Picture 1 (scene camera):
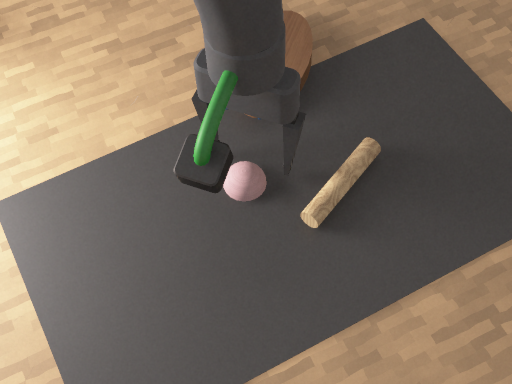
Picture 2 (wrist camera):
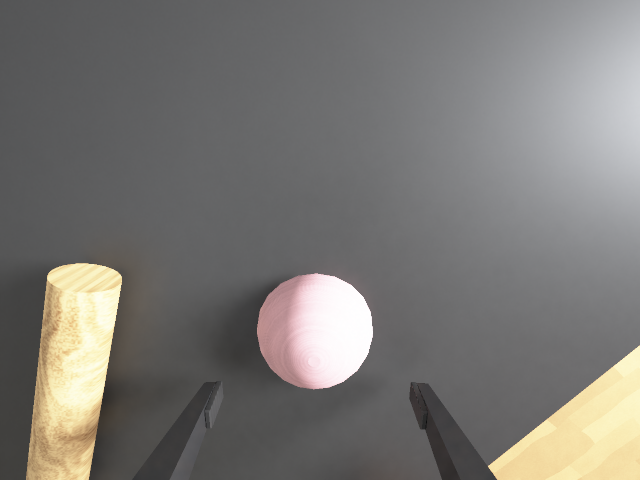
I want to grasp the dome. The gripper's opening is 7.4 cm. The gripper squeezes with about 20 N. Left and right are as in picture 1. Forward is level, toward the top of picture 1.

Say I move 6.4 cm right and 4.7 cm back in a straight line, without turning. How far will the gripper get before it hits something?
About 2.2 cm
